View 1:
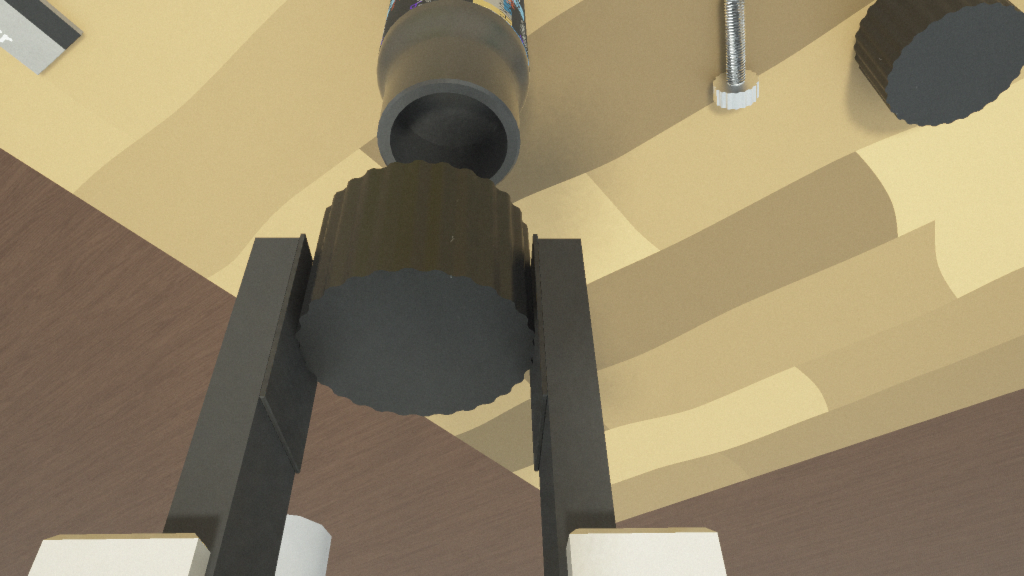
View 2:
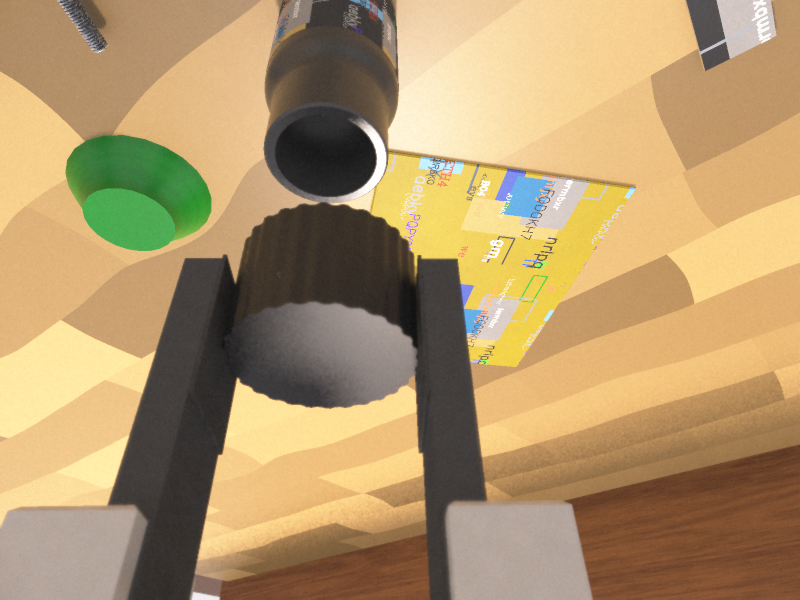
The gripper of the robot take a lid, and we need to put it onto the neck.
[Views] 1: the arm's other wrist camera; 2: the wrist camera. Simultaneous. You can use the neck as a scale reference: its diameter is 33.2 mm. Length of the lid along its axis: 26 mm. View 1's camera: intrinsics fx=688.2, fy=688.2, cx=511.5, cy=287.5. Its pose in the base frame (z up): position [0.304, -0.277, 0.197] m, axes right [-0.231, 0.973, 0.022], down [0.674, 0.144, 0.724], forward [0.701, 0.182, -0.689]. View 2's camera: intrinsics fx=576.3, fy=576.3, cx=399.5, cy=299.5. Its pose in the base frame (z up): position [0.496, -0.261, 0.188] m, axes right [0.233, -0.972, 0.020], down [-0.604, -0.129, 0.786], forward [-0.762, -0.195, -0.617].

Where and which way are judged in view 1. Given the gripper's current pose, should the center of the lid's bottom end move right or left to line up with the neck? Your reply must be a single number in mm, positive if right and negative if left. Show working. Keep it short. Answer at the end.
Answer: Leading end at (426, 244), neck at (449, 144)
Gap along the axis ≈ 36.4 mm
Pushed straight on, it lands at (436, 136)
Its miss has a component of 13.1 px left
Scale that way ≈ 4.36 px/mm
Offset = 13.1 / 4.36 = 3.0 mm
So: 3.0
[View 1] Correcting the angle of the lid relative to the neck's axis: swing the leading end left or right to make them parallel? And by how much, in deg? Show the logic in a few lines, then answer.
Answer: Leading end at (426, 244)
20 mm back along its center line: (420, 323)
If it were straight, that would be at (419, 322)
The difference has a component of 1.0 px right
At about 5.82 px/mm, that's 1.0 / 5.82 = 0.2 mm
Its tail end leans asin(0.2 / 20) = 1° that way, so its leading end points left
So: Right, 1 degree
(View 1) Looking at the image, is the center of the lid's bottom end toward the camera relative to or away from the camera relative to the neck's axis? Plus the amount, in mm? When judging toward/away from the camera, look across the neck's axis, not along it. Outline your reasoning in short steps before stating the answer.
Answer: View 1: leading end at (426, 244), neck at (449, 144)
View 2: leading end at (329, 266), neck at (326, 158)
Let g be the gap along the axis, d the offset away from view 1's camera, and s the offset to the right in view 1
s ≈ -3.0 mm
In view 1 it looks 19.1 mm out along the axis: 0.57 g + 0.82 d + 0.01 s = 19.1
In view 2 it looks 24.2 mm out along the axis: 0.62 g - 0.78 d + 0.02 s = 24.2
Solving: g = 36.5 mm, d = -2.1 mm
So: Toward, 2.1 mm
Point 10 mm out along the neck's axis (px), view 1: (447, 171)
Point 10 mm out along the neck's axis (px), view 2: (324, 183)
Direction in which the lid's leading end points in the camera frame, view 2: [-0.01, -0.78, 0.62]
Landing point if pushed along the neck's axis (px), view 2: (337, 165)
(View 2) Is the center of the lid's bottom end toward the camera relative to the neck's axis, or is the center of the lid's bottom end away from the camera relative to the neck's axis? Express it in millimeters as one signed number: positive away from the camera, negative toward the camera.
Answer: 2.0
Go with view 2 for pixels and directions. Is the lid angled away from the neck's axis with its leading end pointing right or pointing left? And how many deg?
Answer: Right, 1 degree
